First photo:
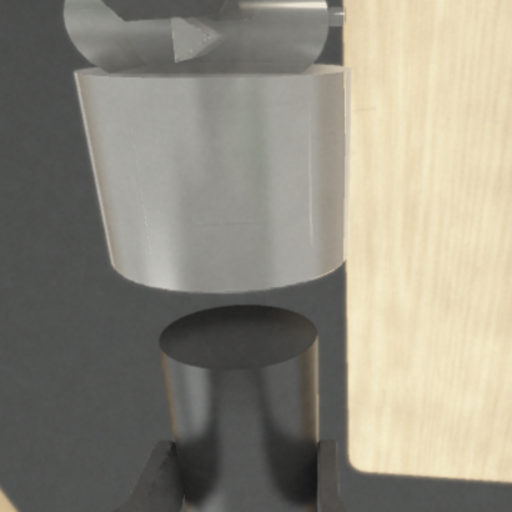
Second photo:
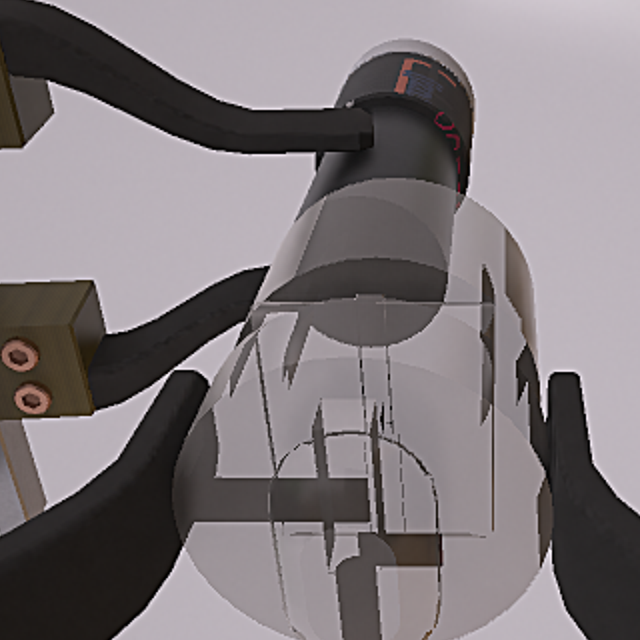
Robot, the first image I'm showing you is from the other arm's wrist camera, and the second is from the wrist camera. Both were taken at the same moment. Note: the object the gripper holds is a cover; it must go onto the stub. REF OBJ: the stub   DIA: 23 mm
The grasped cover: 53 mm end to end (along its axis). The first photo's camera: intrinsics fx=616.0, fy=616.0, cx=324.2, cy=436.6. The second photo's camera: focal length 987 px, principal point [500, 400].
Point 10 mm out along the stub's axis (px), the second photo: [355, 308]
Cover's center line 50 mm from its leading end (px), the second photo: [355, 568]
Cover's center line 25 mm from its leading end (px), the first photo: [215, 49]
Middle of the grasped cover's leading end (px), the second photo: [403, 303]

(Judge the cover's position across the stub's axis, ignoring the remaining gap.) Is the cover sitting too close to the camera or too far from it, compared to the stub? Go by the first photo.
Too far

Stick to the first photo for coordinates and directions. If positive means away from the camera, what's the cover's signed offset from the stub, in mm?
+6.2 mm
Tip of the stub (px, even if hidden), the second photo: [364, 275]
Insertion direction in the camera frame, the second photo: [0.00, -0.54, 0.84]
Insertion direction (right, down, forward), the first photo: [0.00, 0.83, 0.55]
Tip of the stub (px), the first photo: [239, 333]
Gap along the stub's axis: 10.0 mm
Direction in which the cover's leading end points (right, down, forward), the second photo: [0.00, -0.54, 0.84]
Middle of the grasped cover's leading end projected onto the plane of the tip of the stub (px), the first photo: [238, 317]
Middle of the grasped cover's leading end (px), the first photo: [232, 252]
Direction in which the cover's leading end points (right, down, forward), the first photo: [0.00, 0.83, 0.55]
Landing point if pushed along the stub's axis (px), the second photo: [409, 270]
